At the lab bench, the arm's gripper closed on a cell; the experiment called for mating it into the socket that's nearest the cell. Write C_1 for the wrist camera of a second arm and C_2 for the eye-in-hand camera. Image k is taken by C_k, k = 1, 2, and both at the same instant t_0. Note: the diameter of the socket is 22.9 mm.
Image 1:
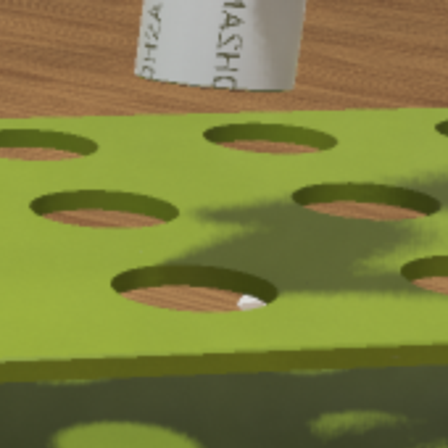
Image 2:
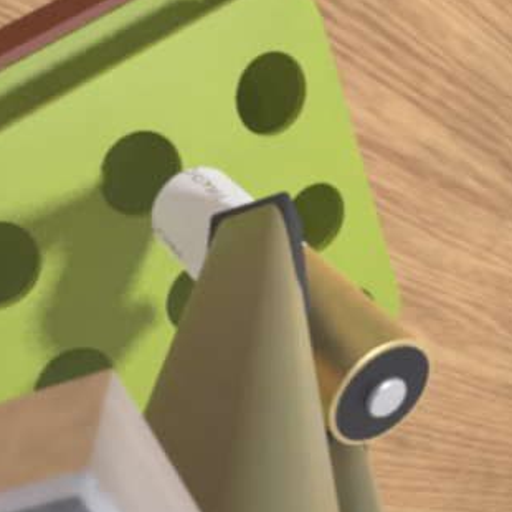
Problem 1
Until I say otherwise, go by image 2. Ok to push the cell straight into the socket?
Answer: Not yet. Swing the cell's back end 2° to the right and 8° toward the top of the picture, pivoting on its tip. Then push it straight in.
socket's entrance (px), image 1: (194, 287)
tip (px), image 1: (213, 83)
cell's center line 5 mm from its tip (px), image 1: (218, 45)
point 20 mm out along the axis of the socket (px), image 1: (207, 143)
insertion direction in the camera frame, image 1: [-0.01, 0.91, 0.41]
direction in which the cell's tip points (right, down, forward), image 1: [-0.08, 0.95, 0.29]
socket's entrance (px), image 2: (142, 175)
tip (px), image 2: (194, 209)
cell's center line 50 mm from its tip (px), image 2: (315, 328)
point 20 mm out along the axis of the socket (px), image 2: (178, 197)
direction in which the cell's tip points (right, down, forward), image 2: [-0.51, -0.49, 0.71]
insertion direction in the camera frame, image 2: [-0.55, -0.37, 0.75]
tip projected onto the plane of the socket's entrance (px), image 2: (141, 176)
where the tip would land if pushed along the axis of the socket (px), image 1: (194, 286)
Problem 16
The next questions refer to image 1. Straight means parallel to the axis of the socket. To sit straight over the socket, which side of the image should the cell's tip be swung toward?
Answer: Right
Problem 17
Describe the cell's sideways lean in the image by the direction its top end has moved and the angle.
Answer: Right, 2°
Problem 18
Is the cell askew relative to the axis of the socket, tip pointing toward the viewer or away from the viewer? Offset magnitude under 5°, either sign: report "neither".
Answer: toward
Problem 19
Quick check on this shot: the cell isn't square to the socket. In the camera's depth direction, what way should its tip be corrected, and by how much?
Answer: Away from the camera, 8°
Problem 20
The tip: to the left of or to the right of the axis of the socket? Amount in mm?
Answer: right, 0.1 mm
